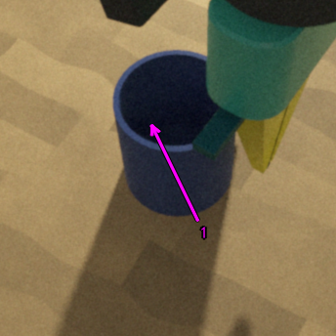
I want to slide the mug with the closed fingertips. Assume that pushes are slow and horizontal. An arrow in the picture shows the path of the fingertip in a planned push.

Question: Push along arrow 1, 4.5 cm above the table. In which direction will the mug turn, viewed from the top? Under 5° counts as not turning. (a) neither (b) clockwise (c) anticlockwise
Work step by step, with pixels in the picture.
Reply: The push goes from (197, 220) to (152, 125).
In the picture, it goes mostly up.
The center of mass is at (184, 134). Projected to the push's height, it's at (183, 124).
The push's line passes left of the center of mass.
Pushing up, left of the center of mass, turns it clockwise.
Answer: b
